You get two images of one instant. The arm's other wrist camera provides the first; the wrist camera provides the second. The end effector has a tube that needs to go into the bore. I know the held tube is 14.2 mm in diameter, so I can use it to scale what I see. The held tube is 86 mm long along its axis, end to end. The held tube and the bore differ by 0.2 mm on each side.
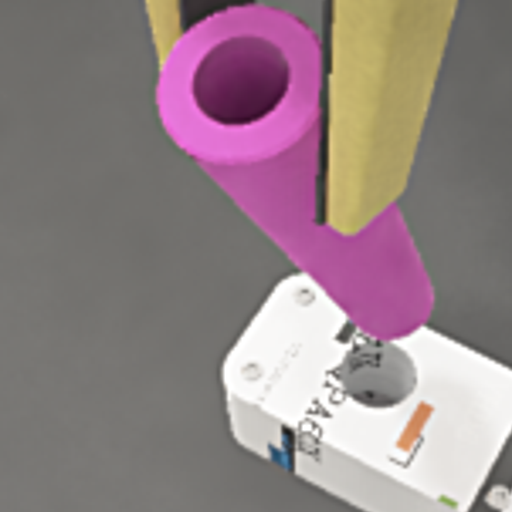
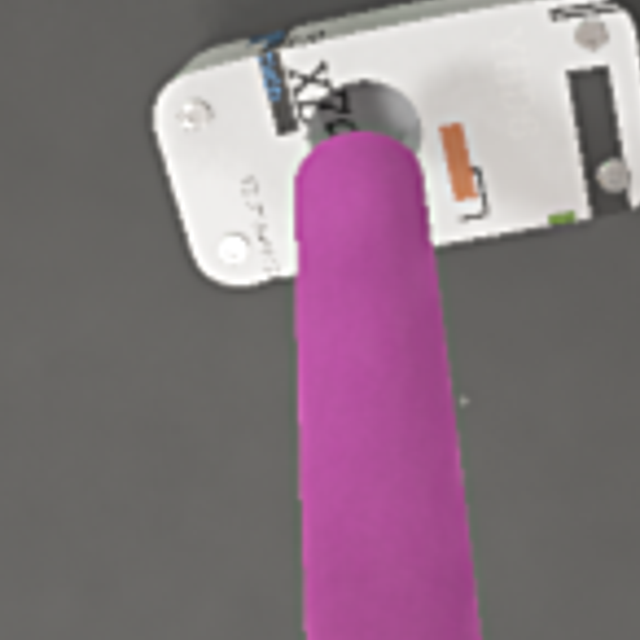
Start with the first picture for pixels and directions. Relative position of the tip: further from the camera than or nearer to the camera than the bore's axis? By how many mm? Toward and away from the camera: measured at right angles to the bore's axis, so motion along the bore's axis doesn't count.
Nearer, 0.1 mm
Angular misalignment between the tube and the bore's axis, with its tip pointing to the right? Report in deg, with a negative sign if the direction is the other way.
9
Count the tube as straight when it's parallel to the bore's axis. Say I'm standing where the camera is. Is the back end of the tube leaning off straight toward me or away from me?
Toward
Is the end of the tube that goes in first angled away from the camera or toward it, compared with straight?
away
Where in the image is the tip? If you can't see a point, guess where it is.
(389, 298)
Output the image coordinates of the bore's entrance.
(378, 373)
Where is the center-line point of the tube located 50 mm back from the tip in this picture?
(329, 208)
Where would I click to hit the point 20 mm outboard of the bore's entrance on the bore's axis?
(385, 317)
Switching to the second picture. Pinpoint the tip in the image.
(359, 183)
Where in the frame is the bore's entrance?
(364, 134)
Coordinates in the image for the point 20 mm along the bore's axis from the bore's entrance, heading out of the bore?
(359, 170)
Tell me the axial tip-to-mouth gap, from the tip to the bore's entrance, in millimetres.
26.0 mm
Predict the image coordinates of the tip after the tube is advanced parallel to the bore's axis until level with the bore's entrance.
(366, 134)
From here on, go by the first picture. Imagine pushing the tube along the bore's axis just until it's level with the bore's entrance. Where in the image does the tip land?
(378, 374)
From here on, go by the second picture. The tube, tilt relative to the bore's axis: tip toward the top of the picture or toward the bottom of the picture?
Up
